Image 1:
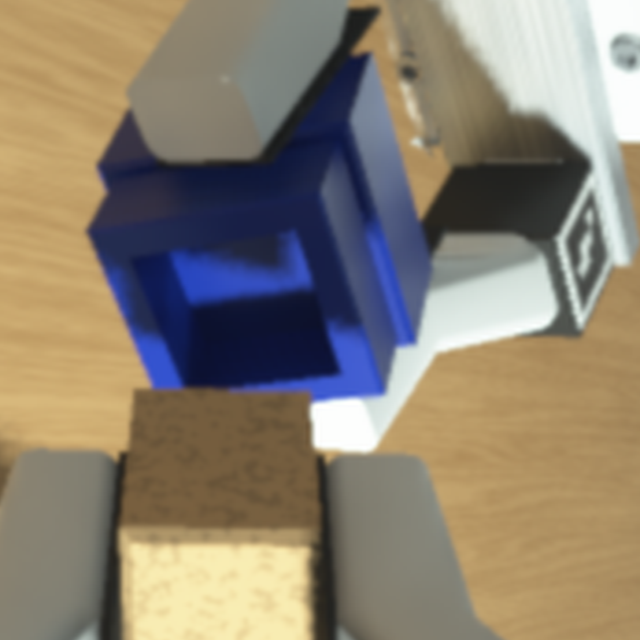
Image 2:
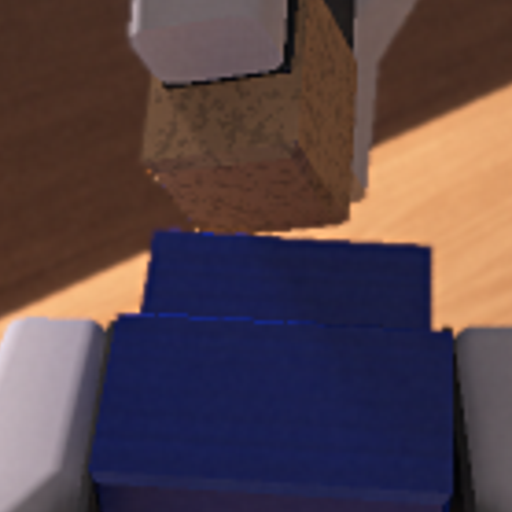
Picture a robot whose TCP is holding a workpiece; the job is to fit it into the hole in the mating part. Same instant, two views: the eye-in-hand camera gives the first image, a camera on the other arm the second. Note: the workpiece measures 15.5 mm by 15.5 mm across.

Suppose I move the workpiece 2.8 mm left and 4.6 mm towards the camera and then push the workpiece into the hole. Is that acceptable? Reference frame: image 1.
Not yet. Swing the workpiece's rear end 11° left and 7° away from the camera, pivoting on its leading end. Turn it 19° counterclockwise, as seen from its rear end. Then make that move, and slide it straight in.
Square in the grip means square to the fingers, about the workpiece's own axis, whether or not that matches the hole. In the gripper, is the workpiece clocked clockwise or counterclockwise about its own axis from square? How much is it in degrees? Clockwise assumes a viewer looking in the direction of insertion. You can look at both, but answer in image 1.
0°
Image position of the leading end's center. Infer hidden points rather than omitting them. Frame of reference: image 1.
[221, 453]
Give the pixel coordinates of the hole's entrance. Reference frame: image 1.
[237, 317]
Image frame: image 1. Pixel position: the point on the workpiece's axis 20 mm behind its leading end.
[219, 606]
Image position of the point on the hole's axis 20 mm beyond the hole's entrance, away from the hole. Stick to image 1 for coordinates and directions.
[188, 453]
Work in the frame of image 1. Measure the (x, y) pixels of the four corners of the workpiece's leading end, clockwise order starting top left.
[145, 390], [299, 393], [293, 511], [147, 509]
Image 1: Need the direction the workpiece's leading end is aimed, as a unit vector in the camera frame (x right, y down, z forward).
[0.00, -0.59, 0.81]
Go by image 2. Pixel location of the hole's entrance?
[293, 318]
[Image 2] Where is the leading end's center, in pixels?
[247, 200]
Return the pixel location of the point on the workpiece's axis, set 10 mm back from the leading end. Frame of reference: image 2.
[255, 112]
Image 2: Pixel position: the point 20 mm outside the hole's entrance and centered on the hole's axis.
[307, 154]
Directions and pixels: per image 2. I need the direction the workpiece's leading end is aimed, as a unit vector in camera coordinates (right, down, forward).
[-0.07, 0.89, -0.45]
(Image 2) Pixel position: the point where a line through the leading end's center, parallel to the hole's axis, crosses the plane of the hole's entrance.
[233, 315]
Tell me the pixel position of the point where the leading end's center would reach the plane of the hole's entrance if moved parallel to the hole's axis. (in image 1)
[252, 361]
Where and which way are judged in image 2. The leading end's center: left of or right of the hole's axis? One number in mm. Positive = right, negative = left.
-5.3
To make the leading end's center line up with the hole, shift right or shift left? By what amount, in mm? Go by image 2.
right, 5.3 mm
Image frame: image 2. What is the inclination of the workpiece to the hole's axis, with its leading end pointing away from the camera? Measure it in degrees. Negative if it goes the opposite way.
13
